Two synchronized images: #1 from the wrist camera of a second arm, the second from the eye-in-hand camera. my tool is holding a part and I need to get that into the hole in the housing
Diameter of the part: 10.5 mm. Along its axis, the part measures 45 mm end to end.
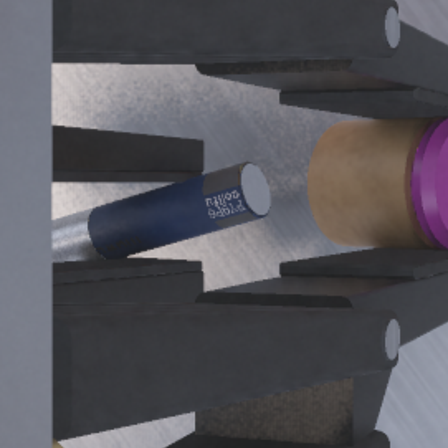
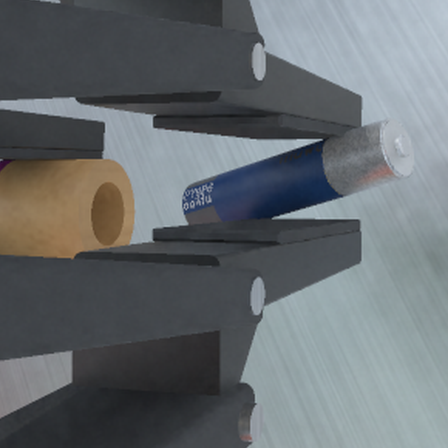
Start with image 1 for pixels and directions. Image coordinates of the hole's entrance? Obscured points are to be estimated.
[350, 183]
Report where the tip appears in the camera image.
[256, 189]
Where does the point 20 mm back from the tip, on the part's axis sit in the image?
[161, 217]
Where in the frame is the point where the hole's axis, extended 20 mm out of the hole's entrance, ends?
[264, 183]
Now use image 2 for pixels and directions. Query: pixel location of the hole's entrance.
[108, 213]
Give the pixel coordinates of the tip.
[200, 210]
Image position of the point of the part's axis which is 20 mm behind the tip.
[284, 183]
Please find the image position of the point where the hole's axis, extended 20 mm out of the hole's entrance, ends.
[202, 215]
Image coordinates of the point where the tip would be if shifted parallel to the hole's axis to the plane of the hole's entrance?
[103, 208]
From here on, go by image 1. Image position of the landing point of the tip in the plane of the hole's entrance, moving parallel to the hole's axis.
[343, 189]
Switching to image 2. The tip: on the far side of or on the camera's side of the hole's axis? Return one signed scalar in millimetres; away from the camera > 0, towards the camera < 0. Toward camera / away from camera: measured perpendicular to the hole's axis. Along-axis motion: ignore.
-2
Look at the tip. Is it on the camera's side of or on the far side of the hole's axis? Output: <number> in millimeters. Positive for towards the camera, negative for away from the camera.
+2
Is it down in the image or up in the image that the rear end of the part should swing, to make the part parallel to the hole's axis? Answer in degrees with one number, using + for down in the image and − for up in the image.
+14
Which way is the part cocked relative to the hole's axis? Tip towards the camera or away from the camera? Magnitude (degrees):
16° away
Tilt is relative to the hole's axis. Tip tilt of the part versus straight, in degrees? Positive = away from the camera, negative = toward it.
+16°
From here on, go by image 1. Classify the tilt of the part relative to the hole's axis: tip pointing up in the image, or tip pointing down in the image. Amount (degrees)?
15° up
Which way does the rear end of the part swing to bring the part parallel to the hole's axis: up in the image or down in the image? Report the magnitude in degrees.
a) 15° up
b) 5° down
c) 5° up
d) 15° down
a
